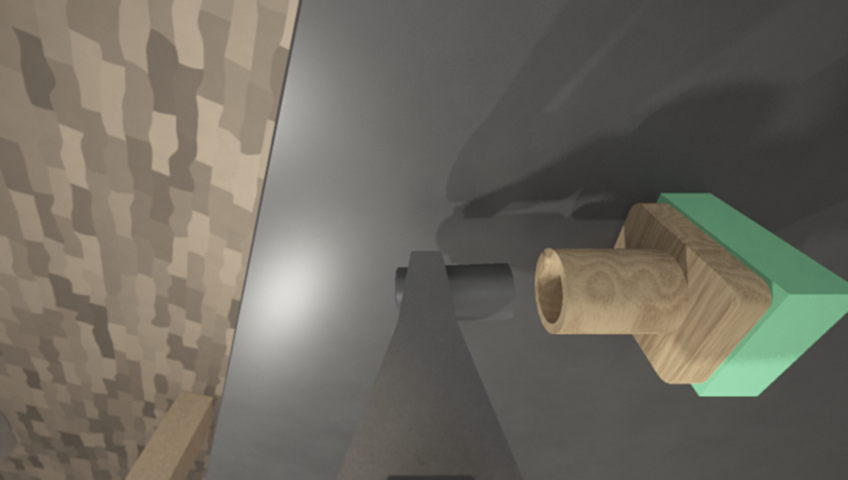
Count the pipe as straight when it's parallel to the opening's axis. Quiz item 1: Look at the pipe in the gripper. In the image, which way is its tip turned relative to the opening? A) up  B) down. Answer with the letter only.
A
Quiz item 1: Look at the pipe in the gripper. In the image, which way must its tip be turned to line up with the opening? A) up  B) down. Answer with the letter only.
B
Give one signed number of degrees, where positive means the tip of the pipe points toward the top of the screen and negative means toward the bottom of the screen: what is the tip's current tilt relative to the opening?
2
